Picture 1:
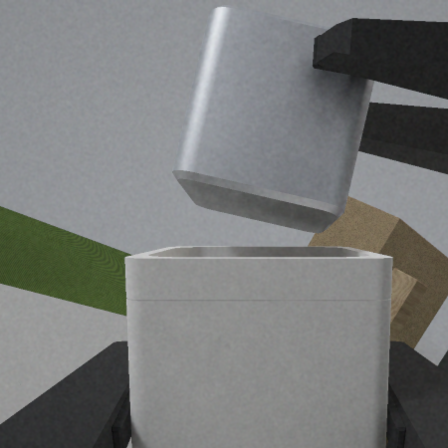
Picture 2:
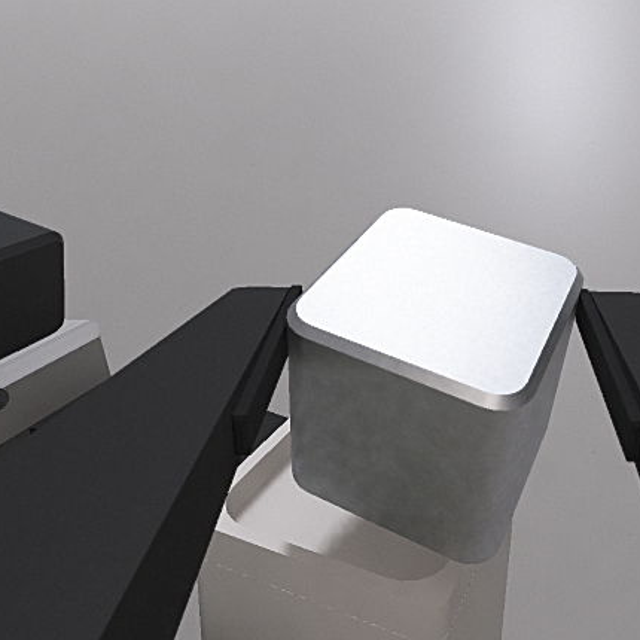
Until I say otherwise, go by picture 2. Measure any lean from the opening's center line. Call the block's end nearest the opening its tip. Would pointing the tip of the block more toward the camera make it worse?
No

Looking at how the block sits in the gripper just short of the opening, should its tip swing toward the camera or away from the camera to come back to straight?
Its tip should swing 15° toward the camera.

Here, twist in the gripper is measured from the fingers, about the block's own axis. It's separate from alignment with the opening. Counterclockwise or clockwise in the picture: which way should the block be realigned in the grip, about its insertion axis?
counterclockwise

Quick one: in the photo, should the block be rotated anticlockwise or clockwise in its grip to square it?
It should be rotated anticlockwise in its grip.

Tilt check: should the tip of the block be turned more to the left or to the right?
right

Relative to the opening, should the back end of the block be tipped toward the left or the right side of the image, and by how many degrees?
Toward the left side, 2 degrees

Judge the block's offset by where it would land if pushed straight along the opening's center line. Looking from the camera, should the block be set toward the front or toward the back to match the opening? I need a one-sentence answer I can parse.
It should be set toward the back.

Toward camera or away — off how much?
2.8 mm toward the camera.

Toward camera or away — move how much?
2.8 mm away from the camera.

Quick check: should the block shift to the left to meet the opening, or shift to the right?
It should shift to the left.

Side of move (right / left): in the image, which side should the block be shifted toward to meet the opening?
Left

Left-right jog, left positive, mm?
7.2 mm
